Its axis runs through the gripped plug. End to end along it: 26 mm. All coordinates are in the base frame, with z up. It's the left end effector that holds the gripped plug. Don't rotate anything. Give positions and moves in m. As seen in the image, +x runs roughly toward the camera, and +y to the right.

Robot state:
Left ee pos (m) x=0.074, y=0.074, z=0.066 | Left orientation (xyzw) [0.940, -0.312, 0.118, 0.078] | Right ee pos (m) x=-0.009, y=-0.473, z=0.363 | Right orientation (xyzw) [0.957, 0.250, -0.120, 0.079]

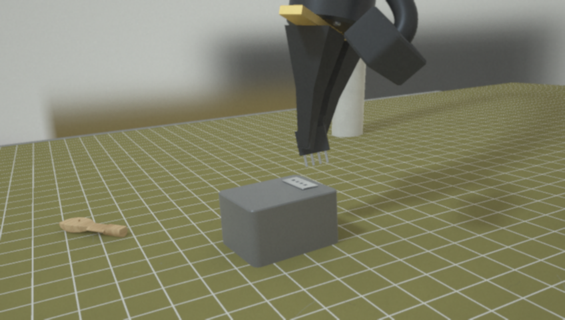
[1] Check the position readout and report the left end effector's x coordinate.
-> 0.074 m
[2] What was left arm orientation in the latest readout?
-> [0.940, -0.312, 0.118, 0.078]
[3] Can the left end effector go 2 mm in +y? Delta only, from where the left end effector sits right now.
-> x=0.000, y=0.002, z=0.000
